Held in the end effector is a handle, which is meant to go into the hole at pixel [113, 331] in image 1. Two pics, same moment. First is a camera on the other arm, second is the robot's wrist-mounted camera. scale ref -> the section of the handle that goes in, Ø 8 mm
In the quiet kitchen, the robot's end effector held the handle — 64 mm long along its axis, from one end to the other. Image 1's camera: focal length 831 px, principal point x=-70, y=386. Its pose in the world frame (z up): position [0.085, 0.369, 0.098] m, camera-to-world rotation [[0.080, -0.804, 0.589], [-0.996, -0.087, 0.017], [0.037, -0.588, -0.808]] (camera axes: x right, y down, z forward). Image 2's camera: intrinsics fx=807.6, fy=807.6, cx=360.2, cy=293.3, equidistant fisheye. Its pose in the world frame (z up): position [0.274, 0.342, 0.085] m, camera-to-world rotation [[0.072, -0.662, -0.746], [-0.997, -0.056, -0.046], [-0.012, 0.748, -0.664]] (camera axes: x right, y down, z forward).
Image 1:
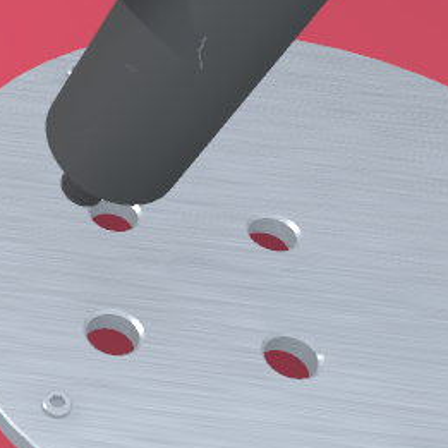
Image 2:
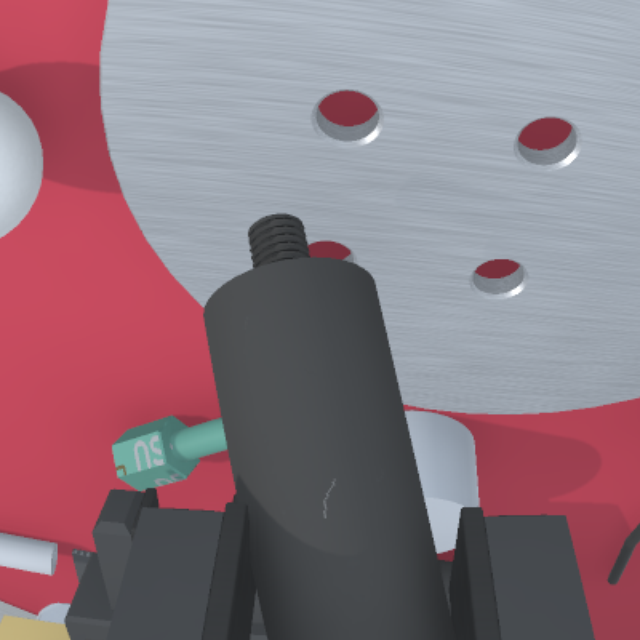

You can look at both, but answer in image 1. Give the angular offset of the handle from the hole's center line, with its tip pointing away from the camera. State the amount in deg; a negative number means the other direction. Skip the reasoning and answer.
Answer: 9

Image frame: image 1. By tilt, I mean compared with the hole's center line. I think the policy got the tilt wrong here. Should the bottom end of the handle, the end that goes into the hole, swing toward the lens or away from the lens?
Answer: toward

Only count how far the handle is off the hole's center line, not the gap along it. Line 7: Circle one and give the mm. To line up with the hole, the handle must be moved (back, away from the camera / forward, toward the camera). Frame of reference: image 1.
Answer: Forward, toward the camera, 17.6 mm

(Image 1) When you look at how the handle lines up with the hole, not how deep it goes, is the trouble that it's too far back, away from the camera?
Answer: Yes

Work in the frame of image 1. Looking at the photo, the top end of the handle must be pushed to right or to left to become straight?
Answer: left

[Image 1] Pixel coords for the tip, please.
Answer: x=81, y=188

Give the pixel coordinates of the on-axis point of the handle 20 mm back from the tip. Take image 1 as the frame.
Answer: x=138, y=109

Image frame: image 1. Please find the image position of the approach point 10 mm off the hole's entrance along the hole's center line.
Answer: x=127, y=291

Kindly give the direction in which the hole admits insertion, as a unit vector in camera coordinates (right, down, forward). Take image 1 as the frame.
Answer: [-0.04, 0.59, 0.81]

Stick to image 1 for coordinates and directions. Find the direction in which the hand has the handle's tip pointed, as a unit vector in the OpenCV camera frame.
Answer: [-0.26, 0.37, 0.89]

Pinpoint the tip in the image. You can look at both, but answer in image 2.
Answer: x=275, y=229

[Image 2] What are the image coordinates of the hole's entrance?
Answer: x=326, y=262

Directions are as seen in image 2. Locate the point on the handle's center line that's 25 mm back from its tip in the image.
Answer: x=309, y=396

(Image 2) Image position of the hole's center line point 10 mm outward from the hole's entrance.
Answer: x=324, y=308

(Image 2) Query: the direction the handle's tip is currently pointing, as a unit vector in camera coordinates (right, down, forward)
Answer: [-0.21, -0.86, 0.46]

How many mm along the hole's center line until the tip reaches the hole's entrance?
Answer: 13.1 mm

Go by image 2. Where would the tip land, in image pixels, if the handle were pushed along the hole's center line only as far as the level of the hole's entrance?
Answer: x=283, y=168

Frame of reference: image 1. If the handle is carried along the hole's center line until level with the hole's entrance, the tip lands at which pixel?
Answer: x=67, y=244

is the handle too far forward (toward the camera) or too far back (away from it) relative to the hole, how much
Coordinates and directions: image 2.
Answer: too far forward, 19.5 mm

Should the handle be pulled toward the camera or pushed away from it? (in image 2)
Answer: pushed
